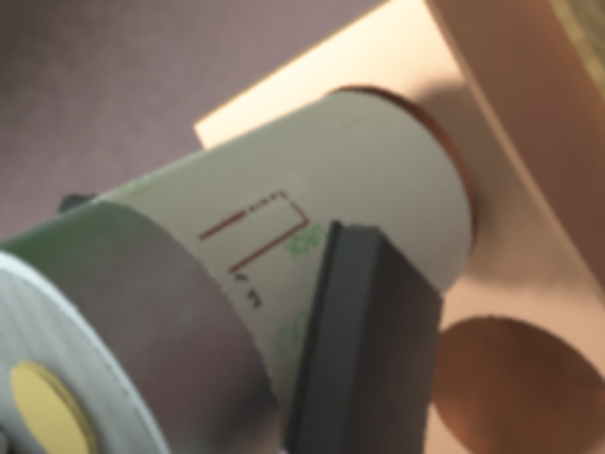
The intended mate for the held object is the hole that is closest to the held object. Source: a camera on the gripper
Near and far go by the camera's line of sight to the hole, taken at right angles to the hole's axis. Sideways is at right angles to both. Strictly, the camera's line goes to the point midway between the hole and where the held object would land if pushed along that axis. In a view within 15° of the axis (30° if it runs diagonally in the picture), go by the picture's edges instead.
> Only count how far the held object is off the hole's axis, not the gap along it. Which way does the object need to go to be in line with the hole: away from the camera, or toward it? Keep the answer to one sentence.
It needs to go away from the camera.
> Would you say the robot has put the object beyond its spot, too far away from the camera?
No
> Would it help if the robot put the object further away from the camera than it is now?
Yes
